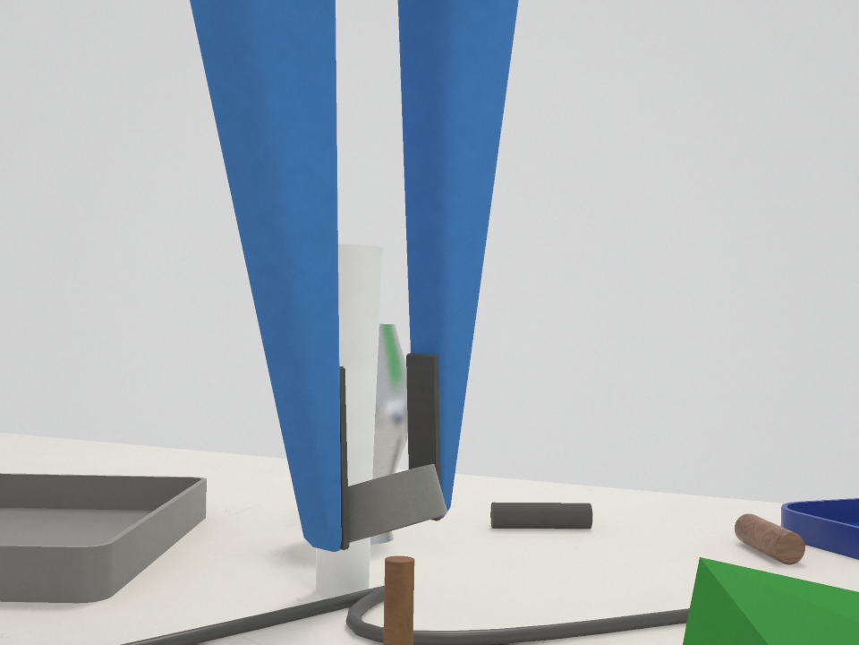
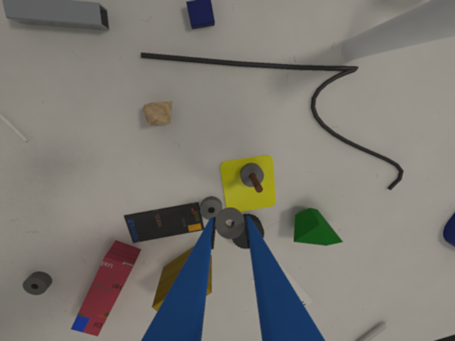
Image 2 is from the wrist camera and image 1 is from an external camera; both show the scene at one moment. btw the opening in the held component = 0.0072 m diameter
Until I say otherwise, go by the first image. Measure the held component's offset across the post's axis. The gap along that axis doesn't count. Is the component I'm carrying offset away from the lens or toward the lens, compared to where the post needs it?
It's offset toward the lens.
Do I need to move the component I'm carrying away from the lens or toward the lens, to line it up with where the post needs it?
I need to move it away from the lens.
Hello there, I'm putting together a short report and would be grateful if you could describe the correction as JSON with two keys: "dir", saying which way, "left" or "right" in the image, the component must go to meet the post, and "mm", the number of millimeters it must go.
{"dir": "right", "mm": 2.7}
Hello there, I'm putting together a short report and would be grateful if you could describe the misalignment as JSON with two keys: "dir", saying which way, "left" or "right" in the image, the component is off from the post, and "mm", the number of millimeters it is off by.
{"dir": "left", "mm": 2.7}
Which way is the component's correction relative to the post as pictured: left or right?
Right
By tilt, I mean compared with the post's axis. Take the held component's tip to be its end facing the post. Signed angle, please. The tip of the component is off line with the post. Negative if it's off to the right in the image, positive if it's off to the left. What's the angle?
-16°
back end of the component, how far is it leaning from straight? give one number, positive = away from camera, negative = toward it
+10°
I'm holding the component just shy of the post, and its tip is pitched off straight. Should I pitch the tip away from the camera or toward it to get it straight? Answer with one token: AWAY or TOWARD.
AWAY
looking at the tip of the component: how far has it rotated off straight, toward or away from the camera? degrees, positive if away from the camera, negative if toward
-10°
